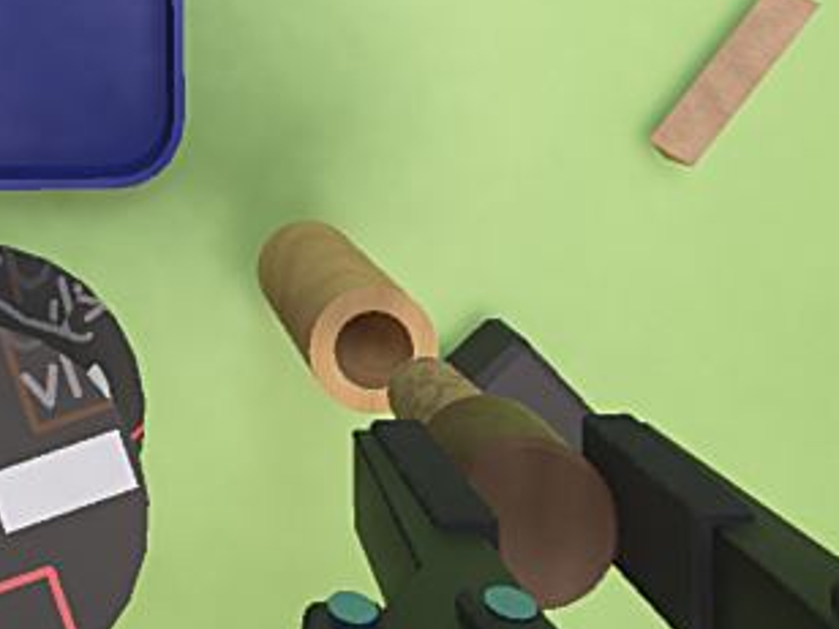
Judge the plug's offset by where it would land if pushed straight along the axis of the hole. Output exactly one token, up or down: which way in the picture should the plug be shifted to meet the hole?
down
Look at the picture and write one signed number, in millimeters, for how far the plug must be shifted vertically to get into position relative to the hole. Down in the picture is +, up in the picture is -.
+2 mm
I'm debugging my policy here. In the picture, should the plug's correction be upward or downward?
Downward
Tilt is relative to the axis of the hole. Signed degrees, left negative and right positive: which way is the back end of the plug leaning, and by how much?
-5.6°
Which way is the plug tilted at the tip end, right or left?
Right
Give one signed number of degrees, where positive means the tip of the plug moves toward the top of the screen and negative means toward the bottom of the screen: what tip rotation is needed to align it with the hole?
5.4
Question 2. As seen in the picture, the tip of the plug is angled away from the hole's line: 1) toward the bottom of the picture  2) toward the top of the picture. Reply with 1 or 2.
1
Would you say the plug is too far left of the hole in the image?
No
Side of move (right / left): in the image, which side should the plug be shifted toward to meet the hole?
Left
